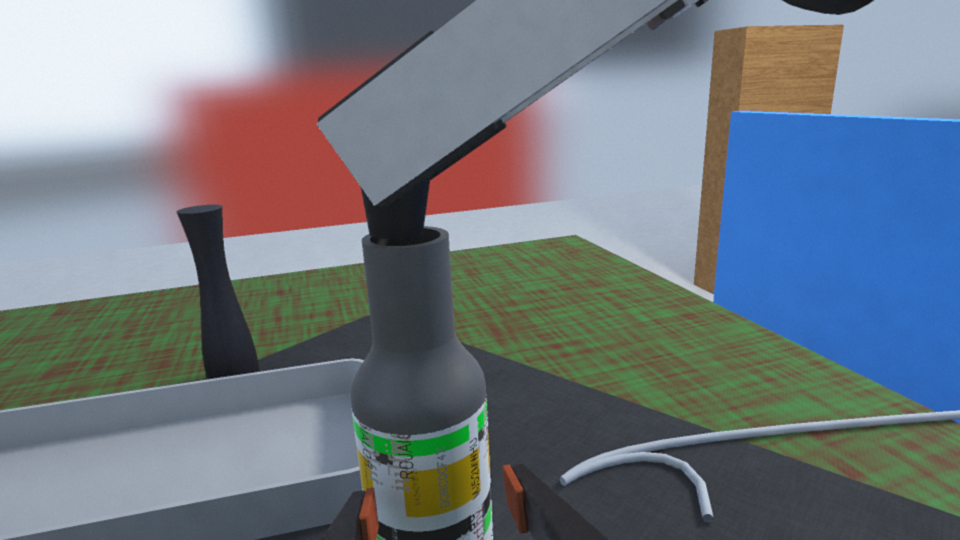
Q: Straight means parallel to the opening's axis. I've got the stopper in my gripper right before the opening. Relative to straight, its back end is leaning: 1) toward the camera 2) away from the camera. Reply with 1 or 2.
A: 2
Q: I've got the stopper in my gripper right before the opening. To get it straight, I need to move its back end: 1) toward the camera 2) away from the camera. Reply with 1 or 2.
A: 1
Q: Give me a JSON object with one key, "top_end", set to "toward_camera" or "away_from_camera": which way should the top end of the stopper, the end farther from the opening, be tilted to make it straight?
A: {"top_end": "toward_camera"}
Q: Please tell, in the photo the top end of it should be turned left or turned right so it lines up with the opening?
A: left
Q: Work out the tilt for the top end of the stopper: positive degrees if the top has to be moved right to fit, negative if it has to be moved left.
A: -3.8°
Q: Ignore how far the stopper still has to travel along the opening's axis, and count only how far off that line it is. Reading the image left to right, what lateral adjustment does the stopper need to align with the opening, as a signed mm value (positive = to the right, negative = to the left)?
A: +2.5 mm
